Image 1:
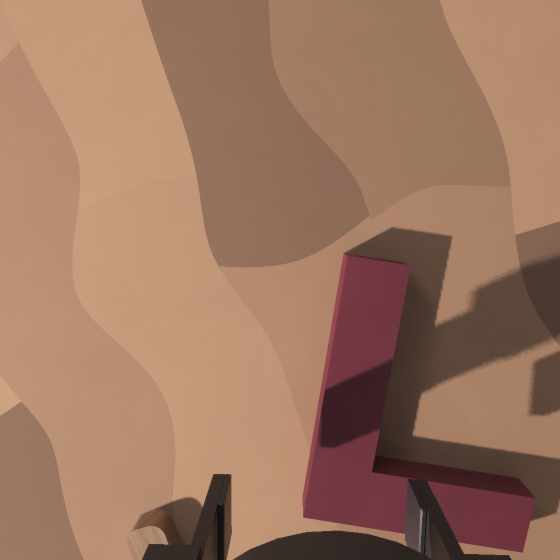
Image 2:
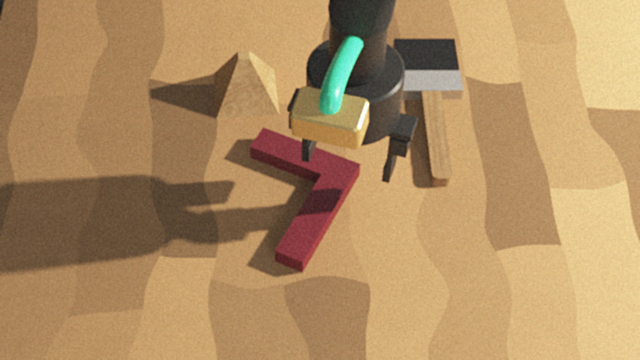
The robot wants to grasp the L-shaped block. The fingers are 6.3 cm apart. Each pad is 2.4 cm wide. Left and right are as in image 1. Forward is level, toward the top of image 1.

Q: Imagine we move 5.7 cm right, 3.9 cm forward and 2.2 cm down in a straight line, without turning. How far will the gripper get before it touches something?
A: All the way
